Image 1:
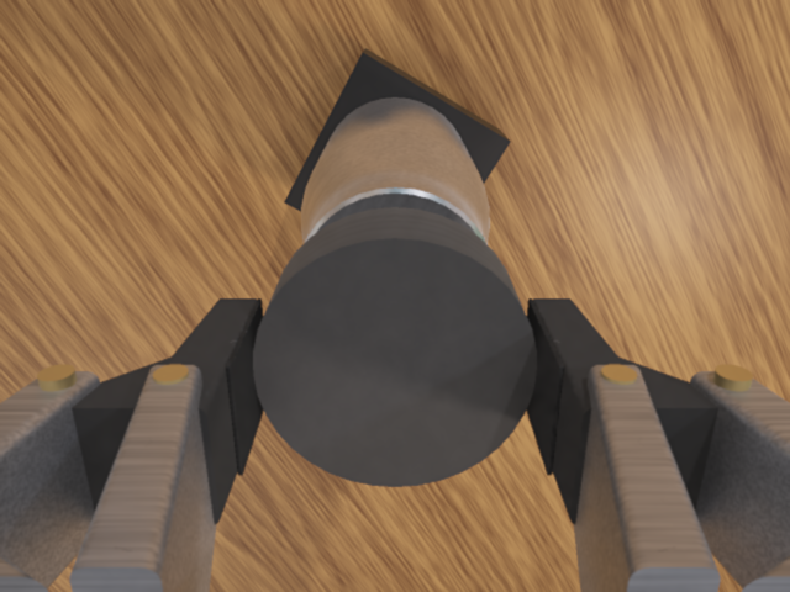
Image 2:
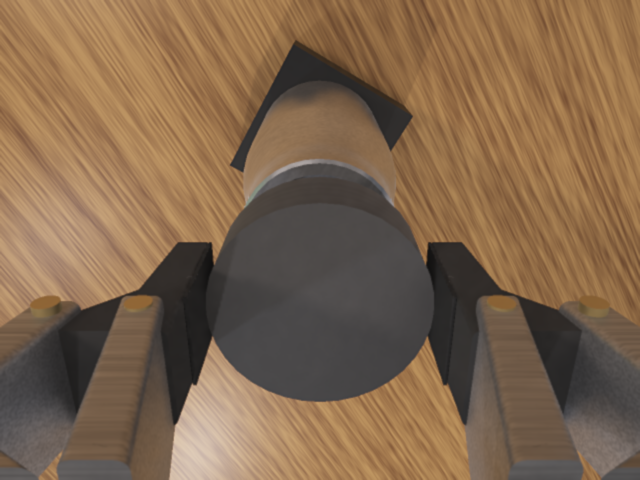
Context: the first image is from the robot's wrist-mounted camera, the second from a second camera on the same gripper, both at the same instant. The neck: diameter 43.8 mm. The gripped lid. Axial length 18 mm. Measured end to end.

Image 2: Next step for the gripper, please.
It's lined up and straight, so push it straight on.
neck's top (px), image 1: [395, 286]
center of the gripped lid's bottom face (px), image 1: [394, 326]
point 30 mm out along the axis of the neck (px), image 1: [395, 350]
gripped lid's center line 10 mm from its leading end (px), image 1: [395, 351]
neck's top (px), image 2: [319, 238]
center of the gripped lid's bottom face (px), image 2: [320, 272]
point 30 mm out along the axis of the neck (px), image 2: [319, 292]
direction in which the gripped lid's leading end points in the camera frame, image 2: [0.00, -0.40, 0.92]
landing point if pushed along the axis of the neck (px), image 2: [320, 238]
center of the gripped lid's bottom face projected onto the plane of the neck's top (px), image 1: [394, 286]
